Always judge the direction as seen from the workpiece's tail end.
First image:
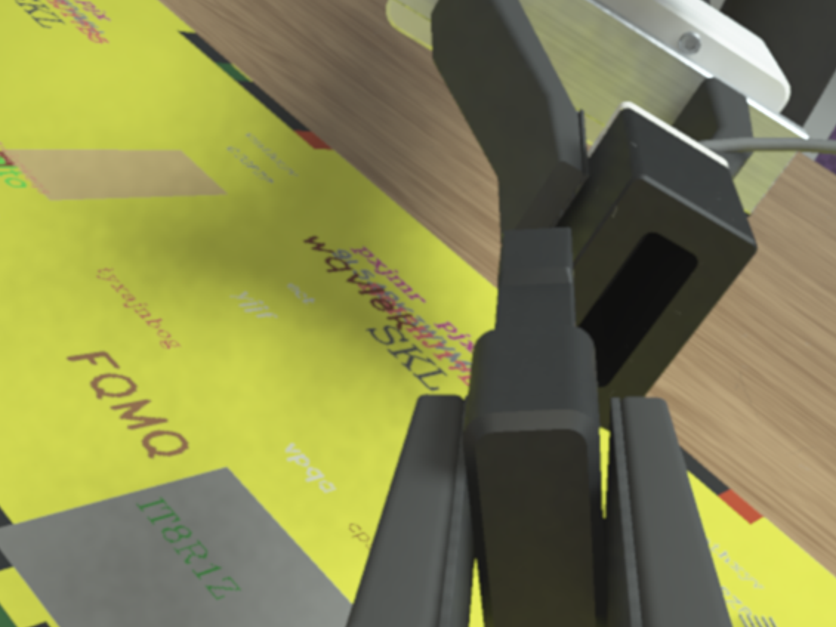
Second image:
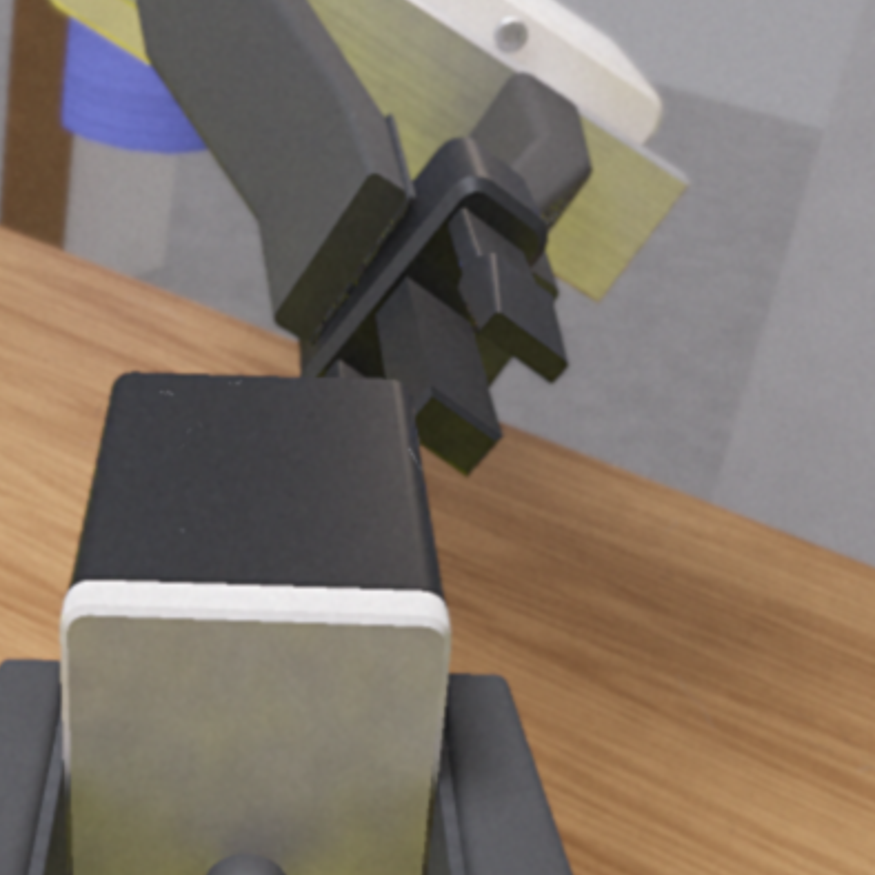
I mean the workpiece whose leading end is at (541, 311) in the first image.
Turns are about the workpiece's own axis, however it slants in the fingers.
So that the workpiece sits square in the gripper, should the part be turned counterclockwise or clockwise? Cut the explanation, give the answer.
clockwise

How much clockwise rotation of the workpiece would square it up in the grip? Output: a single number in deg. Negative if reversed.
4
